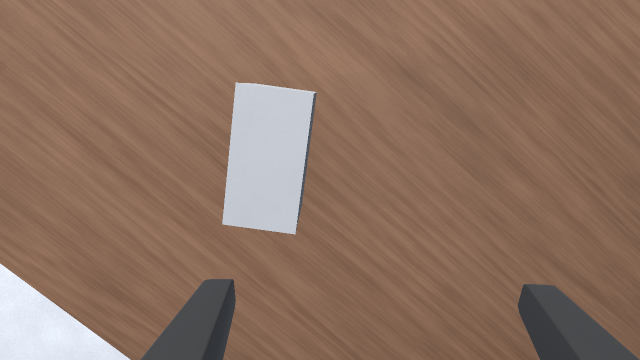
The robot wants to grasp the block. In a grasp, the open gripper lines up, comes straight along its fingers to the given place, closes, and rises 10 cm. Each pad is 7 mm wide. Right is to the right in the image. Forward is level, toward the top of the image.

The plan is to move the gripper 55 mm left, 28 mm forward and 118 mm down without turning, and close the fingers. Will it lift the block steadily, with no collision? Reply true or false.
false

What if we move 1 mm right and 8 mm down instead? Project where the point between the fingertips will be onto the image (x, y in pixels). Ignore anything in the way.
(376, 275)
